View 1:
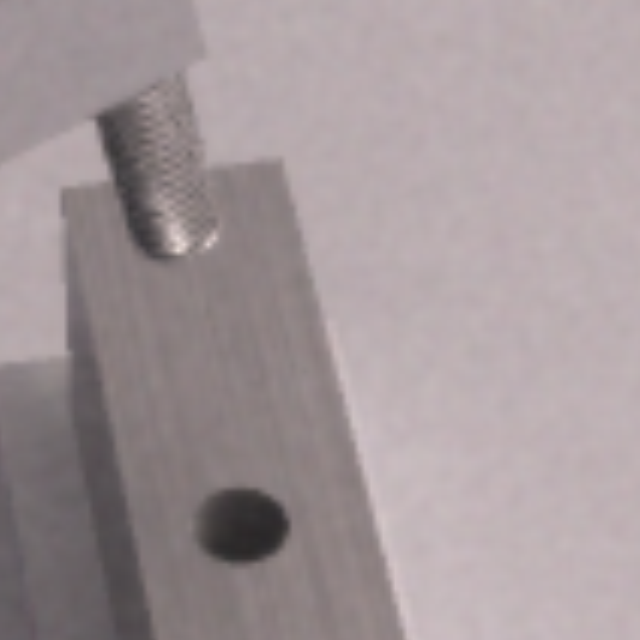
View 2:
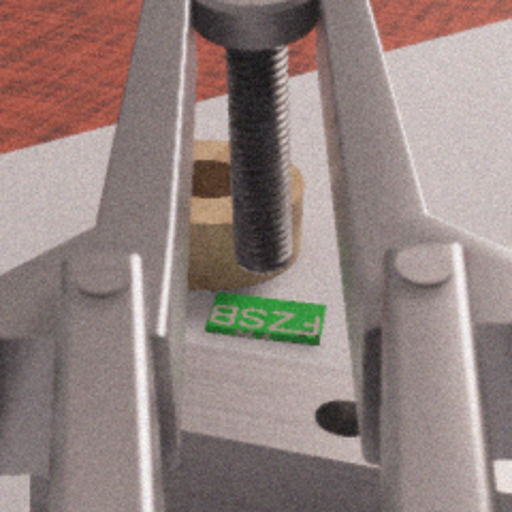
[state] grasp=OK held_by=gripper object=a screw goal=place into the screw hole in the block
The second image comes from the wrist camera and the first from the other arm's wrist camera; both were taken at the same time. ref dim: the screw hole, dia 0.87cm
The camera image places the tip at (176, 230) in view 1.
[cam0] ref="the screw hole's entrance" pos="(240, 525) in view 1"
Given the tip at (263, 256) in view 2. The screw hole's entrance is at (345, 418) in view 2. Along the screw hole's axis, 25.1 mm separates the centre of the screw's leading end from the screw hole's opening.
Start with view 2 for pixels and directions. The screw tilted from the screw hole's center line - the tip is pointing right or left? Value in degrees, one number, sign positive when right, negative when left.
4
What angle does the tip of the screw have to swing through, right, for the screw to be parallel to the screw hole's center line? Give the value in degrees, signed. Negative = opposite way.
-4
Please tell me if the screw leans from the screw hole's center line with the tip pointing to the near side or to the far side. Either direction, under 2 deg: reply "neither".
far side
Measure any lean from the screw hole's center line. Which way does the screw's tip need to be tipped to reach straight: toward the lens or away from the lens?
Toward the lens, by 11°.
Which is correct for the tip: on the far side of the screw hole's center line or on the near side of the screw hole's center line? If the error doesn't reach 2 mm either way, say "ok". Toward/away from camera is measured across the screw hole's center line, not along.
ok
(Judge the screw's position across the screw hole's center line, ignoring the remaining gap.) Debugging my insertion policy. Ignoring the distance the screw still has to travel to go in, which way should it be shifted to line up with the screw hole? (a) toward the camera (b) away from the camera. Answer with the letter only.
b
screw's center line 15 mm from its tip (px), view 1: (140, 102)
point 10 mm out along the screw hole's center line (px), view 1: (241, 451)
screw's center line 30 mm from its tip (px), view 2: (256, 64)
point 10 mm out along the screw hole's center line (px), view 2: (350, 356)
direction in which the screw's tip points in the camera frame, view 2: [0.04, 0.88, 0.46]
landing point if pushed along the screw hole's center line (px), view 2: (255, 416)
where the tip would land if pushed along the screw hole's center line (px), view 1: (177, 427)
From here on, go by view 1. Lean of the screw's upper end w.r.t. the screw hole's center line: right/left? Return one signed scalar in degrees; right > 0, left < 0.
-11
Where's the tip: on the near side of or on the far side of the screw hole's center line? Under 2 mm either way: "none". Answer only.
far side
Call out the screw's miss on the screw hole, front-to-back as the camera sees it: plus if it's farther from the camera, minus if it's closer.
+11.4 mm
